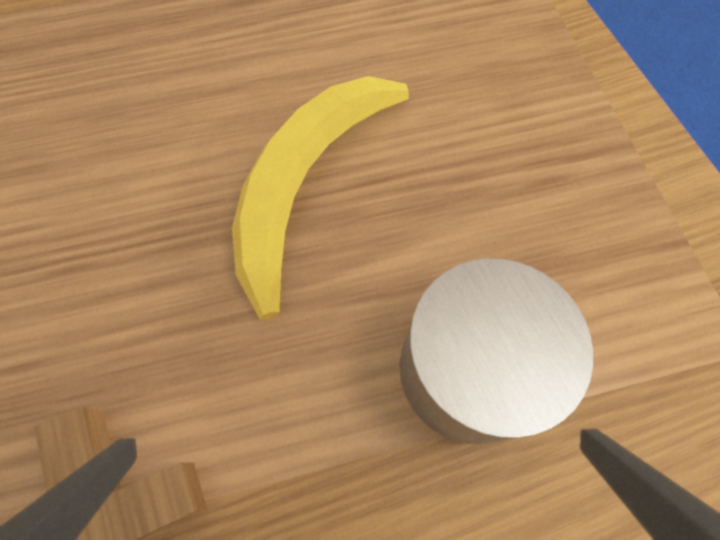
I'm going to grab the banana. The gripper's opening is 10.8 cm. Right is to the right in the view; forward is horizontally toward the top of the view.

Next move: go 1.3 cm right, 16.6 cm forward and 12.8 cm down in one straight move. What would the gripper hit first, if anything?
The steel cylinder
